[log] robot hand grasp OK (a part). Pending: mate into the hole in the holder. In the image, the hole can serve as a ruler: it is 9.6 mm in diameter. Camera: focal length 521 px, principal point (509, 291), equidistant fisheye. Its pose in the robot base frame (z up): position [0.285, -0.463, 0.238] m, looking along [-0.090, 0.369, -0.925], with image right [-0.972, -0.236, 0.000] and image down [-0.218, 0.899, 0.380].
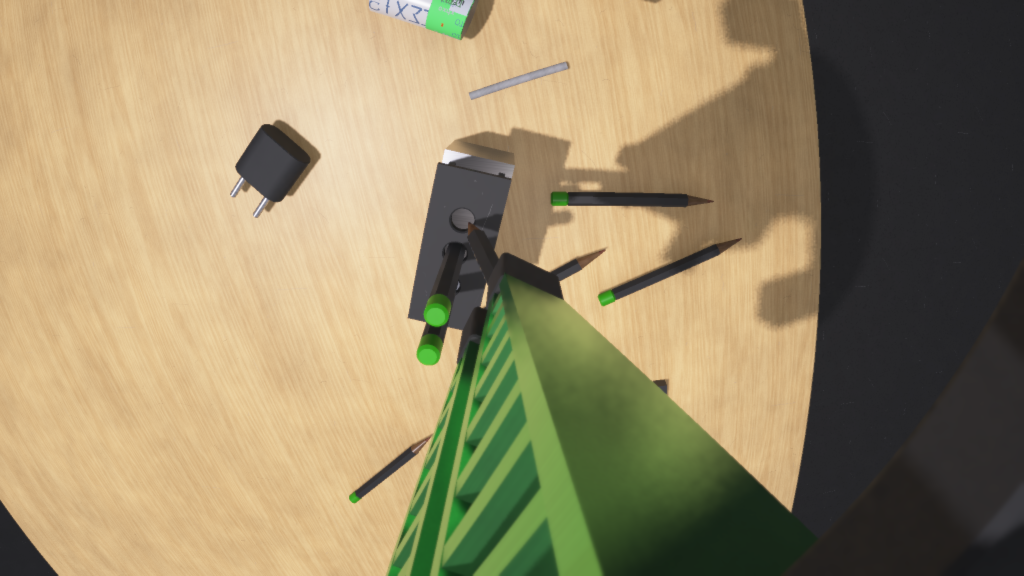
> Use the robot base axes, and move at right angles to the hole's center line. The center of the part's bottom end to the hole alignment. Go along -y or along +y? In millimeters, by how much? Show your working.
Move right ≈ -2.9 mm, along [-1.00, 0.08, 0.00]
Move to the far side ≈ 0.1 mm, along [0.08, 1.00, 0.00]
y: -2.9 × 0.08 + 0.1 × 1.0 = -0.1 mm
=> 0.1 mm -y
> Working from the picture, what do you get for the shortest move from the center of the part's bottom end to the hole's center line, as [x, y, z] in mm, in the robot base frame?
[2.9, -0.2, 0.0]
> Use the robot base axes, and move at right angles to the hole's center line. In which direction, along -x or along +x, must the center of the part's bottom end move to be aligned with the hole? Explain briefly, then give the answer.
Move right ≈ -2.9 mm, along [-1.00, 0.08, 0.00]
Move to the far side ≈ 0.1 mm, along [0.08, 1.00, 0.00]
x: -2.9 × -1.0 + 0.1 × 0.08 = 2.9 mm
=> +x
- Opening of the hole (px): (462, 220)
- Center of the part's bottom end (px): (469, 222)
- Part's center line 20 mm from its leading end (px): (478, 241)
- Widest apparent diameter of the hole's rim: 24 px
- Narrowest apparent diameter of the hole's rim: 23 px
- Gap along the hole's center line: 0.3 mm
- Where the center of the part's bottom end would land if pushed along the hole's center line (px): (469, 222)
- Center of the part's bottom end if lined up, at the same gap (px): (462, 220)
